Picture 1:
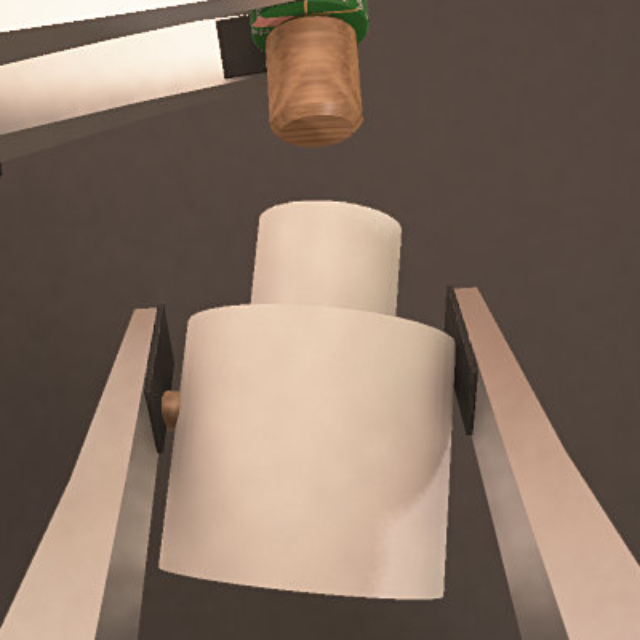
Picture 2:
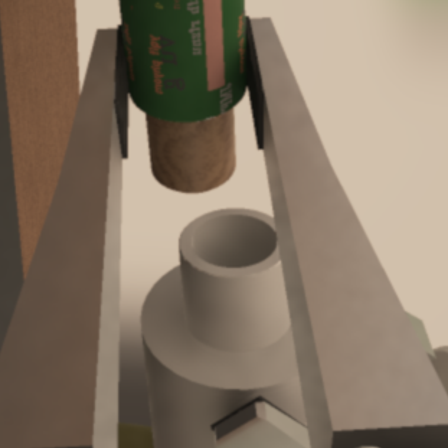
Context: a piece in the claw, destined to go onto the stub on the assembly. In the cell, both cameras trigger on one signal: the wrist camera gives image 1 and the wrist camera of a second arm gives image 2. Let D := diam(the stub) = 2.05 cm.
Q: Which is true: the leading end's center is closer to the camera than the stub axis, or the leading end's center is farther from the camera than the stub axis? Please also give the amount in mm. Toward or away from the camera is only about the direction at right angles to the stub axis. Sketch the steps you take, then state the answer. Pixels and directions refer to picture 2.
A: Picture 2: leading end at (234, 239), stub at (193, 170)
Picture 1: leading end at (330, 225), stub at (317, 131)
Let g be the gap along the axis, d the offset away from picture 2's camera, and s the offset to the right in picture 2
s ≈ 9.1 mm
In picture 2 it looks 18.2 mm out along the axis: 0.76 g - 0.65 d + 0.02 s = 18.2
In picture 1 it looks 1.3 mm across the axis (right is positive): 1.0 d = 1.3
Solving: g = 24.8 mm, d = 1.3 mm
Answer: Farther, 1.3 mm
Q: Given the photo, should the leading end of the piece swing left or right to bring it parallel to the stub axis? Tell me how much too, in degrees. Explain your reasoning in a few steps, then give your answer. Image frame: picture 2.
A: Leading end at (234, 239)
50 mm back along its center line: (241, 388)
If it were straight, that would be at (239, 366)
The difference has a component of 0.8 px right
At about 3.53 px/mm, that's 0.8 / 3.53 = 0.2 mm
Its tail end leans asin(0.2 / 50) = 0° that way
Answer: 0 degrees
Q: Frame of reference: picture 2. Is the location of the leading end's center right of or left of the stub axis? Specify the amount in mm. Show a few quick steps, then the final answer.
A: Leading end at (234, 239), stub at (193, 170)
Gap along the axis ≈ 24.8 mm
Pushed straight on, it lands at (231, 165)
Its miss has a component of 37.7 px right
Scale that way ≈ 4.16 px/mm
Offset = 37.7 / 4.16 = 9.1 mm
Answer: Right, 9.1 mm
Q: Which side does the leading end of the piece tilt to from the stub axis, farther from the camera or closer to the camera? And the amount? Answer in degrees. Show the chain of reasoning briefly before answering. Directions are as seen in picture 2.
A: Leading end at (234, 239)
50 mm back along its center line: (241, 388)
If it were straight, that would be at (239, 366)
The difference has a component of 23.2 px closer to the camera
At about 3.12 px/mm, that's 23.2 / 3.12 = 7.4 mm
Its tail end leans asin(7.4 / 50) = 9° that way, so its leading end points farther from the camera
Answer: Farther, 9 degrees
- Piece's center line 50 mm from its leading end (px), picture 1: (308, 474)
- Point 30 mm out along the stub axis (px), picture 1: (326, 262)
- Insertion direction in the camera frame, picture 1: [-0.05, -0.97, 0.24]
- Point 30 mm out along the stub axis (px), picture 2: (200, 259)
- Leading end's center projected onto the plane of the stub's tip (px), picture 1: (321, 112)
